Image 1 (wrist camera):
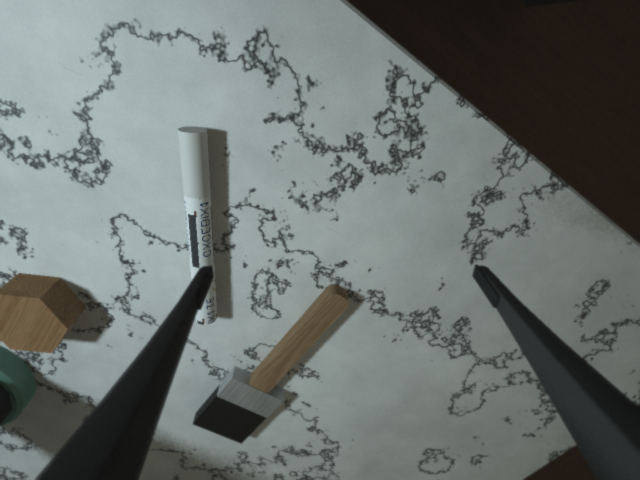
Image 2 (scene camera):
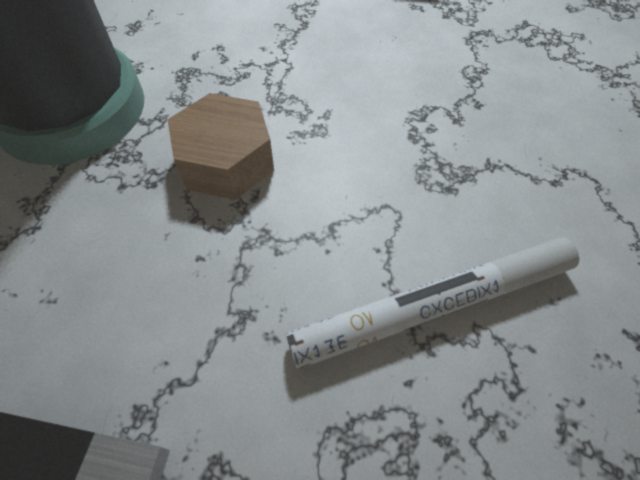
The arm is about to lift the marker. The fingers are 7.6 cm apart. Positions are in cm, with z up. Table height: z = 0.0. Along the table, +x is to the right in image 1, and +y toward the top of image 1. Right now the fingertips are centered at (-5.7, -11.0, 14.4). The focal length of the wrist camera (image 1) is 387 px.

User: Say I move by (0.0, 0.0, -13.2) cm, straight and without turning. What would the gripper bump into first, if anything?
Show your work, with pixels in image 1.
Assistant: Path of the gripper's tip: (344, 270) to (326, 149)
Height above the table: 14.4 cm to 1.2 cm
Nothing is in the way.
Answer: Nothing
